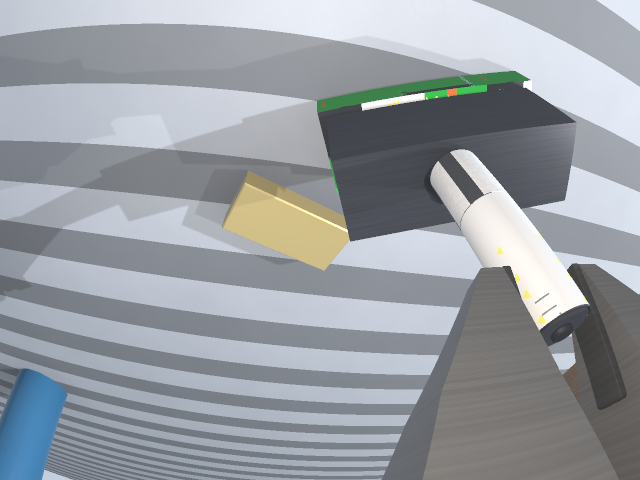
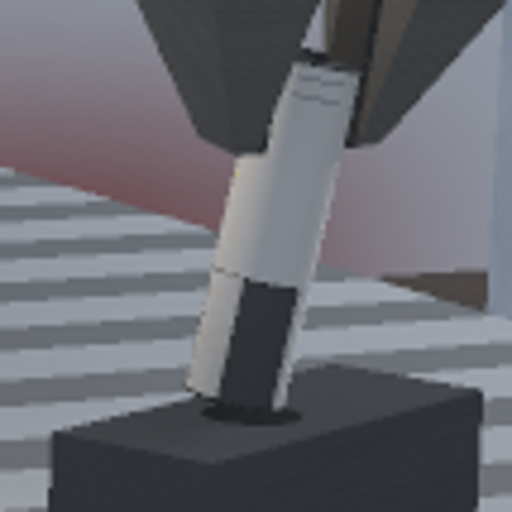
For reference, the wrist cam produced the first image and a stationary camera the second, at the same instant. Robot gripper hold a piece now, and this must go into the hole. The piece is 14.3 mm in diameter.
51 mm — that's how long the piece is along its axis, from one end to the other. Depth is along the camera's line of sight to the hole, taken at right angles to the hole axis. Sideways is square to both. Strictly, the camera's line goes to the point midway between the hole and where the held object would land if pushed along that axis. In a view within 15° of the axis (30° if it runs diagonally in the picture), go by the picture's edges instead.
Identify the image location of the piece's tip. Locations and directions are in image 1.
(453, 171)
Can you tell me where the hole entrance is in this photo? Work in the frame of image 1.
(449, 181)
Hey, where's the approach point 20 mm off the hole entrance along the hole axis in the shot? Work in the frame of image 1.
(474, 226)
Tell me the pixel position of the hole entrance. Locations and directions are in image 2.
(252, 414)
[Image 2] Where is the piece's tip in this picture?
(232, 400)
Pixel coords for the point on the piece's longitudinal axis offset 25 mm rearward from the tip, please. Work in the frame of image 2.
(272, 230)
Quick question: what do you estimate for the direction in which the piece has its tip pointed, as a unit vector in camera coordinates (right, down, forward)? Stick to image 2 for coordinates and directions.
[-0.23, 0.97, 0.06]
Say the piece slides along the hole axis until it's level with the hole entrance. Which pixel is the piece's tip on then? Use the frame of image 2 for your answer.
(232, 409)
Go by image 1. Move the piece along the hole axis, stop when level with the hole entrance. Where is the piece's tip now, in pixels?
(452, 168)
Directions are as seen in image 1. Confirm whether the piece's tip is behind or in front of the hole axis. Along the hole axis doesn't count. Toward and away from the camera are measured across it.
in front
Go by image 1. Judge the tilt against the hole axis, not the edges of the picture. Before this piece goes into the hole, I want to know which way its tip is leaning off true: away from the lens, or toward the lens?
Toward the lens
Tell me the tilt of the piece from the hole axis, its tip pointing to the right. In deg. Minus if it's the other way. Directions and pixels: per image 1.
-4
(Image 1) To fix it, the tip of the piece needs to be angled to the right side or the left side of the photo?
It needs to be angled to the right side.
